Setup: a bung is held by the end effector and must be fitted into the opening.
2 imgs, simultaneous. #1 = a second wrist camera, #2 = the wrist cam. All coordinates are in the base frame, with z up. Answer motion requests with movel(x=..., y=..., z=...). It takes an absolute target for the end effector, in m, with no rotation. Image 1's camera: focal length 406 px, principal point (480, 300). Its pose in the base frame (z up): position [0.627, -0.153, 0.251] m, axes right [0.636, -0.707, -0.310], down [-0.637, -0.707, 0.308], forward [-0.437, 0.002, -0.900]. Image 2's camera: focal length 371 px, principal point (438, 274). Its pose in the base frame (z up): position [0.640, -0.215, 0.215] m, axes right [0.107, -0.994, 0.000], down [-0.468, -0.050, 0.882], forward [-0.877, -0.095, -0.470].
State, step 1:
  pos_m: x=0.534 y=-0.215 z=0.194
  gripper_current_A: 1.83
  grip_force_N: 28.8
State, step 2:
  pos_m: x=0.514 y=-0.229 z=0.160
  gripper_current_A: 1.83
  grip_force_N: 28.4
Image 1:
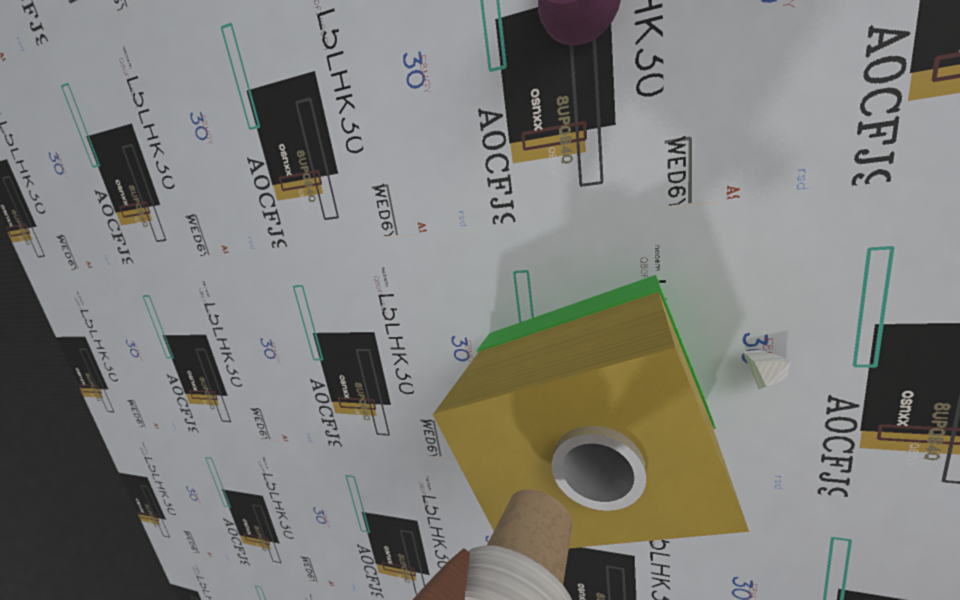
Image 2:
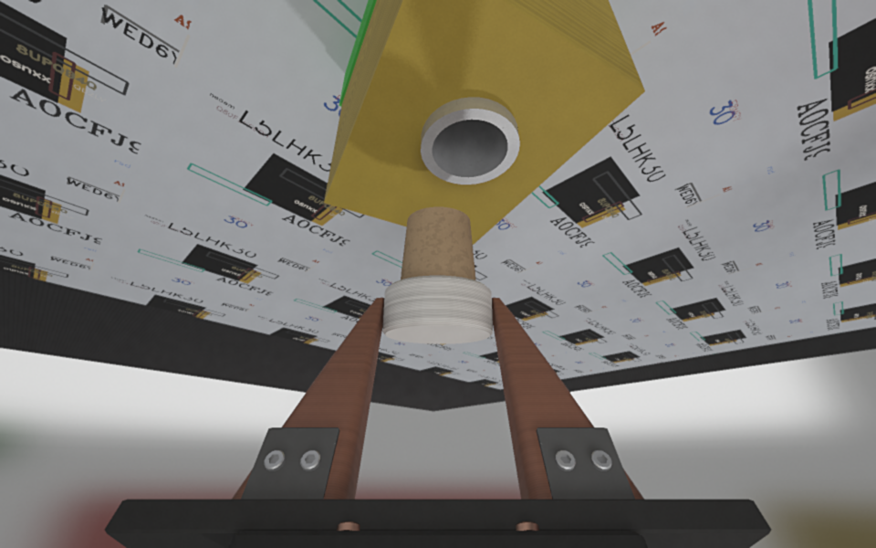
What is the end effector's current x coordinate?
0.514 m
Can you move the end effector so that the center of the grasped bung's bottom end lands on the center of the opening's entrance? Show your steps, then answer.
Now at x=0.514 y=-0.229 z=0.160
Move by x=0.019 y=-0.010 z=-0.021
x: 0.514 + 0.019 = 0.533
y: -0.229 - 0.010 = -0.239
z: 0.160 - 0.021 = 0.139
So: movel(x=0.533, y=-0.239, z=0.139)
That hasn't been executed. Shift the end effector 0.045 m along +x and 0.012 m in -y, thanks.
movel(x=0.559, y=-0.241, z=0.160)
